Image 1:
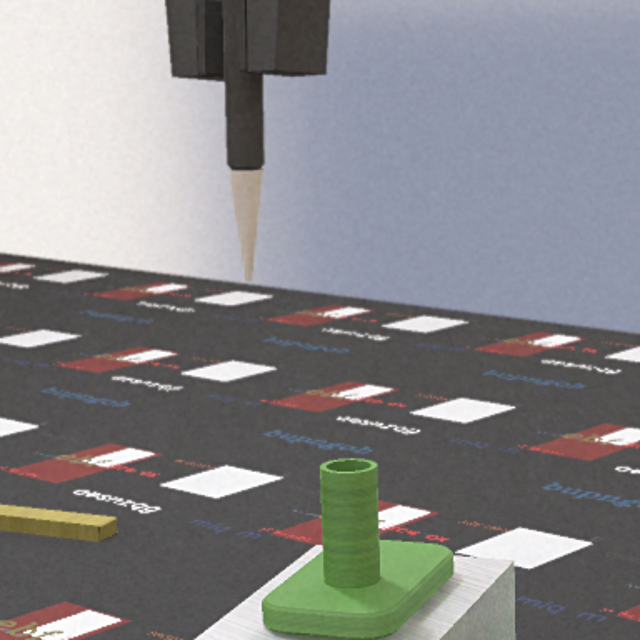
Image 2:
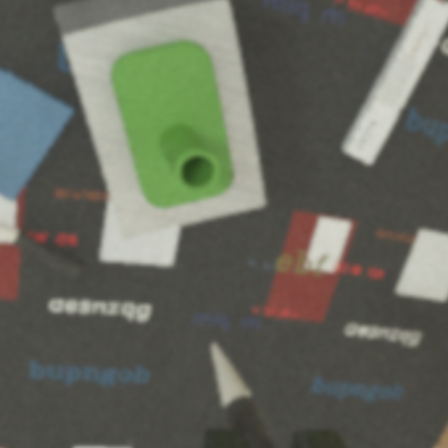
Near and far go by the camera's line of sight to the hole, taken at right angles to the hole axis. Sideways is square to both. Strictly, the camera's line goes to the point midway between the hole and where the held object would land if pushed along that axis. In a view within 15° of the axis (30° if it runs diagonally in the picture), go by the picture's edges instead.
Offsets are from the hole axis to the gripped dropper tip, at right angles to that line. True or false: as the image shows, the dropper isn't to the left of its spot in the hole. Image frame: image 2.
False
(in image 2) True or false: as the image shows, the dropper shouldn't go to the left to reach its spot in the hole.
True
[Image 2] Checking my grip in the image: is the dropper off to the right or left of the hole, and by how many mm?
Left, 16.6 mm
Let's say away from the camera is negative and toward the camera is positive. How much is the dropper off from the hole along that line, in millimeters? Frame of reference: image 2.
-24.2 mm
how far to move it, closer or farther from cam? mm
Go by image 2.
closer, 24.2 mm
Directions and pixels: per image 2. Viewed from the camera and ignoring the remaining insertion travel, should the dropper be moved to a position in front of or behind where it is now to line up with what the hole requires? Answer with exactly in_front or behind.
in_front
